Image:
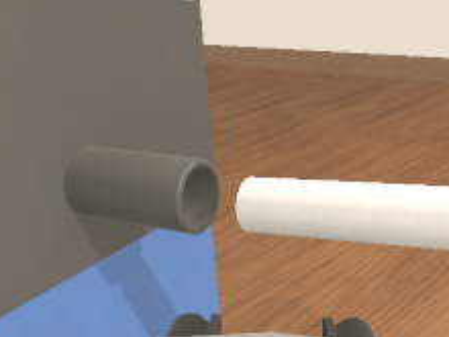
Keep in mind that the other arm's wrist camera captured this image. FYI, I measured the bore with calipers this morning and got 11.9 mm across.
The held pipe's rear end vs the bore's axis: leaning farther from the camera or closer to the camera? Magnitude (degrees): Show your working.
If it were straight, the held pipe would be seen about 60° from end-on
It's seen about 59° from end-on
Its rear end leans 60 - 59 = 1° closer to the camera, so its tip points farther from the camera
So: closer, 1°

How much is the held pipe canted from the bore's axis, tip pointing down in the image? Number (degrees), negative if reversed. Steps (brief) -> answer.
Tip at (250, 204)
30 mm back along its center line: (410, 215)
If it were straight, that would be at (410, 227)
The difference has a component of 11.5 px up in the image
At about 6.26 px/mm, that's 11.5 / 6.26 = 1.8 mm
Its rear end leans asin(1.8 / 30) = 3° that way, so its tip points down in the image
So: 3

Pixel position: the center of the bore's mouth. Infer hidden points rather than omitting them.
(200, 197)

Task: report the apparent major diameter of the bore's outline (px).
63 px

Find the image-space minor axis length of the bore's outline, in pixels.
35 px

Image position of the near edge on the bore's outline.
(182, 194)

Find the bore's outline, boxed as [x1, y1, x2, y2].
[182, 165, 218, 228]

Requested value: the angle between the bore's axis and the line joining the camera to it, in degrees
56°

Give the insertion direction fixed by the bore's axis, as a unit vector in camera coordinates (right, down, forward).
[-0.87, -0.17, 0.46]

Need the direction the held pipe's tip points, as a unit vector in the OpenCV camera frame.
[-0.86, -0.11, 0.49]

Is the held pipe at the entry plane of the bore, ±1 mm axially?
no

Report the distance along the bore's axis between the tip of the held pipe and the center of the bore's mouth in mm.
11.1 mm

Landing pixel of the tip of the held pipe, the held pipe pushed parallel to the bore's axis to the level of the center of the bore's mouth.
(199, 197)
